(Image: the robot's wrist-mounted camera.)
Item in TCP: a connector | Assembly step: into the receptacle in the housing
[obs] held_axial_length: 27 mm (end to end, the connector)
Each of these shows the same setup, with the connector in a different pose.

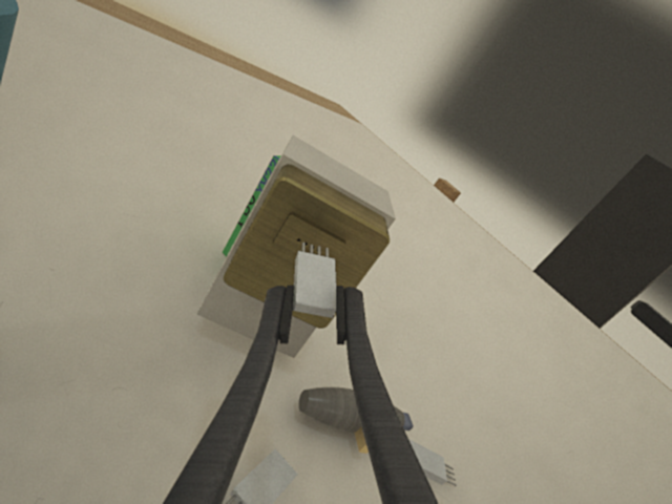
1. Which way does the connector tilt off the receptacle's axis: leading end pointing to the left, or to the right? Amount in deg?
left, 5°
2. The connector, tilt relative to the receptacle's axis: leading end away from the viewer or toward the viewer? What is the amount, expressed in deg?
toward, 11°
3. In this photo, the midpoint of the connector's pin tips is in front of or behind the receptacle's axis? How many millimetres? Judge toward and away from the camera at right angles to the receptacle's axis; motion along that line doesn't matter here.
in front, 4.6 mm
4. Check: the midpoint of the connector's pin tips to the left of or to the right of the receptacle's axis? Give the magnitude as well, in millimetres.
right, 2.1 mm
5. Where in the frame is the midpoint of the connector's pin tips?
(315, 246)
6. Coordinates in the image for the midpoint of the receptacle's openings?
(308, 245)

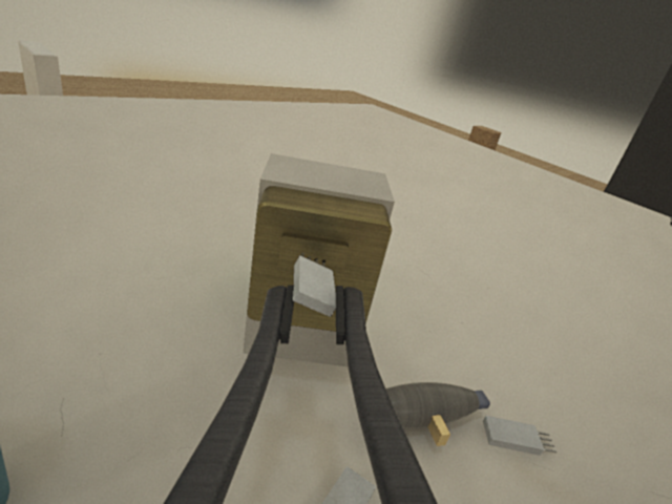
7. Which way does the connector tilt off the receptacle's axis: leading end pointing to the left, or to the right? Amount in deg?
left, 3°
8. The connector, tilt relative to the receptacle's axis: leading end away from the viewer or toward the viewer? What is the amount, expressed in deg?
away, 5°
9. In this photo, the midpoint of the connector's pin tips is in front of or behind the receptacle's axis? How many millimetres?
in front, 1.5 mm
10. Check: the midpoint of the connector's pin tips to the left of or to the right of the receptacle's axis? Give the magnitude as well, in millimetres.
right, 0.3 mm
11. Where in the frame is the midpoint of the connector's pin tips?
(313, 259)
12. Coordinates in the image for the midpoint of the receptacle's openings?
(312, 259)

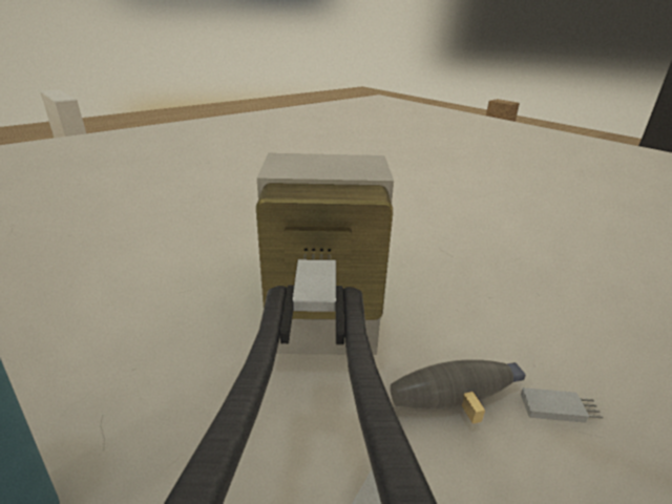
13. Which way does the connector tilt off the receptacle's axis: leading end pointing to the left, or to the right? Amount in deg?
0°
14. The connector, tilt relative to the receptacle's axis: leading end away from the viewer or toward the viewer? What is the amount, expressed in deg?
0°
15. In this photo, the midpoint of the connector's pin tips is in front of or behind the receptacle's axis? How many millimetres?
0.0 mm
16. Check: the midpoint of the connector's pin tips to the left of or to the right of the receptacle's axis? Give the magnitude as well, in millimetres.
0.0 mm
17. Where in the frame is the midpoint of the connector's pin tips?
(317, 255)
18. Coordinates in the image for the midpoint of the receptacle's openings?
(317, 250)

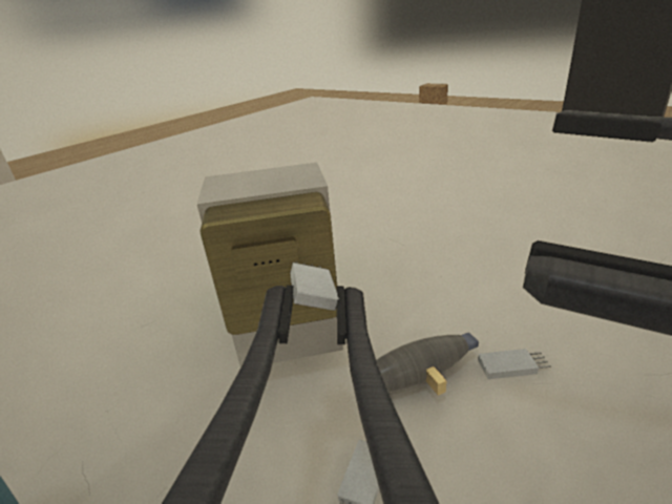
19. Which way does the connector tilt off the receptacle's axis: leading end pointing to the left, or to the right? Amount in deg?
0°
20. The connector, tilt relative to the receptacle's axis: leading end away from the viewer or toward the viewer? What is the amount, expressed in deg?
away, 9°
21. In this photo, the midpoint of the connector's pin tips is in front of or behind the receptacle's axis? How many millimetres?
in front, 3.0 mm
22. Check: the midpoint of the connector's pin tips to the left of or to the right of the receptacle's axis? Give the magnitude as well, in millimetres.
right, 13.2 mm
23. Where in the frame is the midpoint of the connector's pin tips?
(307, 264)
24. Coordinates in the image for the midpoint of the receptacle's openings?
(266, 262)

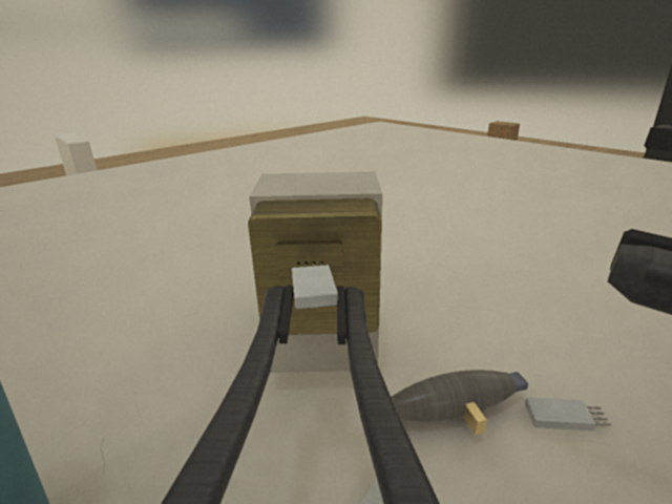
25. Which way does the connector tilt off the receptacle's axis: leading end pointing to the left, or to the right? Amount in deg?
left, 6°
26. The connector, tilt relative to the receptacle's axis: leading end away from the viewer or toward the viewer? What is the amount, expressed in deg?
away, 8°
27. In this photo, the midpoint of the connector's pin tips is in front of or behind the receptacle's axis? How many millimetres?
in front, 1.3 mm
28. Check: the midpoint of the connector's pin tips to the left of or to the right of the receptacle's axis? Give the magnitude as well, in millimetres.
left, 0.2 mm
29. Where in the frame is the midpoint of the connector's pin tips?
(309, 264)
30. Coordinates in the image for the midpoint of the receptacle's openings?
(309, 263)

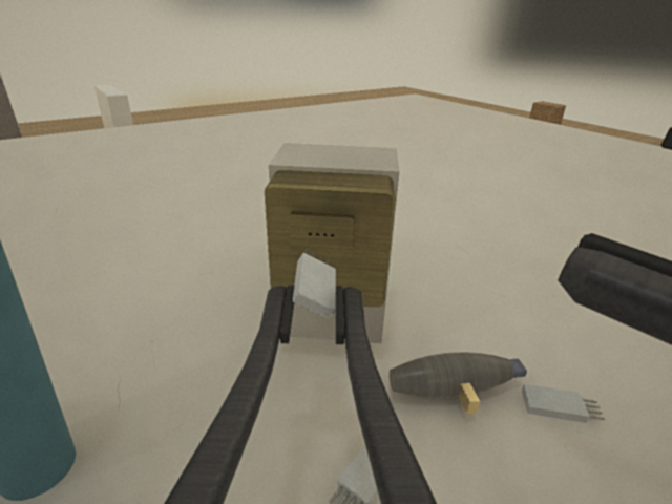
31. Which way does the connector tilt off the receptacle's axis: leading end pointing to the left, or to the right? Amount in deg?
left, 5°
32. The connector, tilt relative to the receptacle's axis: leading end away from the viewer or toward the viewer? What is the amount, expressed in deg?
away, 1°
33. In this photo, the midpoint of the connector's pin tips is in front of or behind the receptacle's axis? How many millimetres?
behind, 1.3 mm
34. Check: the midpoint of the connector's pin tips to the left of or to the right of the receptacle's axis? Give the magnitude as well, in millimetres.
right, 0.4 mm
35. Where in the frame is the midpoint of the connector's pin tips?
(317, 255)
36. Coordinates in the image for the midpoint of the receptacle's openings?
(321, 235)
